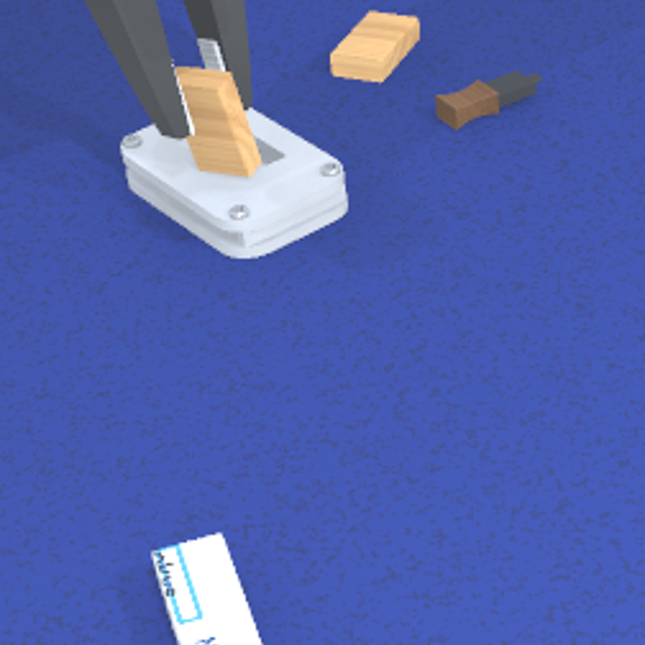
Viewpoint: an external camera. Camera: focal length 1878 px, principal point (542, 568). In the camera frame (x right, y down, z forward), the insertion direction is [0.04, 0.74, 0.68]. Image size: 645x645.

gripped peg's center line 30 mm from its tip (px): (199, 81)
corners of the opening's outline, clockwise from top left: (227, 143), (250, 133), (287, 156), (264, 166)
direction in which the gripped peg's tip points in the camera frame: [0.17, 0.64, 0.75]
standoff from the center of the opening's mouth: 1 mm
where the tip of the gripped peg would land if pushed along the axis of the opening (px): (230, 169)
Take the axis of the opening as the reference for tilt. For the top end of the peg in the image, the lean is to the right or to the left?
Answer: left
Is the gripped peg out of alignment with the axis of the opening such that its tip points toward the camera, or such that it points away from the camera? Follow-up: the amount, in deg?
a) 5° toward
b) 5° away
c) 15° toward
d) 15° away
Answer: b
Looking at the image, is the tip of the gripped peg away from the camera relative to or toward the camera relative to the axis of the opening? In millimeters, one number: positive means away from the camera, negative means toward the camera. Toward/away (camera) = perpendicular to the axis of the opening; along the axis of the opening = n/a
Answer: -9
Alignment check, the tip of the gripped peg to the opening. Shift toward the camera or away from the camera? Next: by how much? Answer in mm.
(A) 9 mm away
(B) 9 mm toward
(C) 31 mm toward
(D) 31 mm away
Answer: A
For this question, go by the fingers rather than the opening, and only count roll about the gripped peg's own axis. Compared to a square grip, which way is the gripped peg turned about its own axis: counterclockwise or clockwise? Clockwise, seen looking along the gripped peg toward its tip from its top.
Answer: counterclockwise
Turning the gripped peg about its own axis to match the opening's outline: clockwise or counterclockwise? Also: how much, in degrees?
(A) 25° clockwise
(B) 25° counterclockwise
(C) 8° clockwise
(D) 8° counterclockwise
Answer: A
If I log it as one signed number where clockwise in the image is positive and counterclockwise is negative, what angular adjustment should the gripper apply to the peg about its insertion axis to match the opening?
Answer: 25°
